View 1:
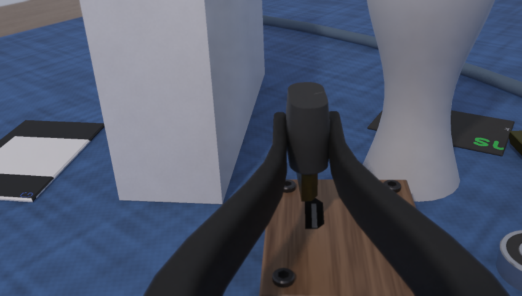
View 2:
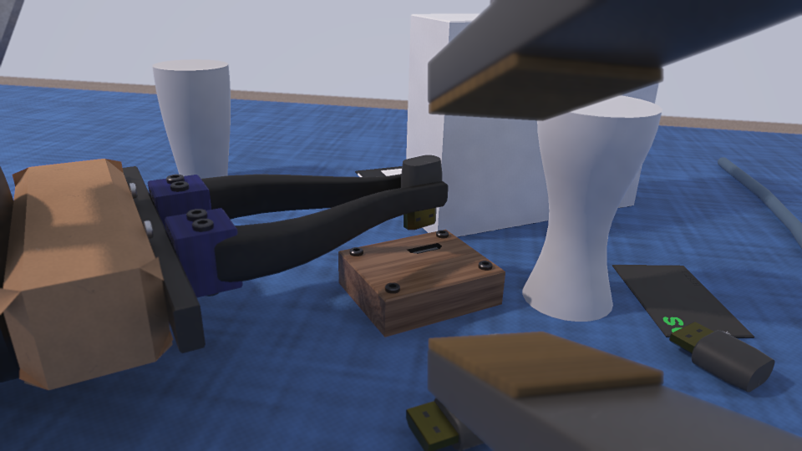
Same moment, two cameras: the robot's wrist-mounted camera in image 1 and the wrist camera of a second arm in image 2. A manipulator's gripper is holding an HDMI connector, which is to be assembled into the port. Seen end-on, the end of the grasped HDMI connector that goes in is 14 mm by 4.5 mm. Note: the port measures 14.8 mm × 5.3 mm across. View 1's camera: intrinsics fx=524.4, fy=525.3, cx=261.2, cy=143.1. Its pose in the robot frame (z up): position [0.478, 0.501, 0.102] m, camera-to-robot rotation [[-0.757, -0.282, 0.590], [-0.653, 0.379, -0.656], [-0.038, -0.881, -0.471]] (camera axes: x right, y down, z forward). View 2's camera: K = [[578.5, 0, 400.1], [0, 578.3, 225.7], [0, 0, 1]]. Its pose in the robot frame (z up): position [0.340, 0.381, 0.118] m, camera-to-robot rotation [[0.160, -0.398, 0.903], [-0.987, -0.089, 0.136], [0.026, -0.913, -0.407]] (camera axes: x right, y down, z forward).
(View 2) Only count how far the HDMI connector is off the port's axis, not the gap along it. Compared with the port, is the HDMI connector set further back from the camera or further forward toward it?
Further back

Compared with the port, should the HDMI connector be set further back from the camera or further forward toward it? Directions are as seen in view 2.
Further forward

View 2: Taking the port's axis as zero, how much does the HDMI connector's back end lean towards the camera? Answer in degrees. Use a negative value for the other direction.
1

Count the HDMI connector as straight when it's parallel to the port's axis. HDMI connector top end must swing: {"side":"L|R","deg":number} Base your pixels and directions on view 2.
{"side":"R","deg":2}

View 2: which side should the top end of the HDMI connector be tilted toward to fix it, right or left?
right

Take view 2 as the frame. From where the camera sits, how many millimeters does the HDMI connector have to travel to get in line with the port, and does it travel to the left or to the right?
2.2 mm, to the right

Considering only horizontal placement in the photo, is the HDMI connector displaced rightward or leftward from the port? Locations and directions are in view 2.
It's displaced leftward.

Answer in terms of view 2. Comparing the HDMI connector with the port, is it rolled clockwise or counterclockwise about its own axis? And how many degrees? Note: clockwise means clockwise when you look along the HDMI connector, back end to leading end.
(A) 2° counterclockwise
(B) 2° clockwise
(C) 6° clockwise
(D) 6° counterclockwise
D

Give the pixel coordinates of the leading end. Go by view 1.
x=306, y=186

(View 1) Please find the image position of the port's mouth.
x=314, y=212

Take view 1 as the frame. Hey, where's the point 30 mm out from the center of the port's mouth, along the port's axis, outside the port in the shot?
x=315, y=115

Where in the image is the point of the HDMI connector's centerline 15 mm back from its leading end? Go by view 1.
x=307, y=137

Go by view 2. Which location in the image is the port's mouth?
x=425, y=248

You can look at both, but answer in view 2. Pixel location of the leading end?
x=421, y=225

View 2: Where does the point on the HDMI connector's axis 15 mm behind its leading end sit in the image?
x=421, y=190

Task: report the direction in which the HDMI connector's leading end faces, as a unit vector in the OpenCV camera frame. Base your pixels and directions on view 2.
[0.01, 0.90, 0.43]

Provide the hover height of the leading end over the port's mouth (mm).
9.7 mm

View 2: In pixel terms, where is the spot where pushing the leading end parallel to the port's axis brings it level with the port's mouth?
x=420, y=247

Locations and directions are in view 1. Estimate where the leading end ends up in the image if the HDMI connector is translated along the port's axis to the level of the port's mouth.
x=306, y=215
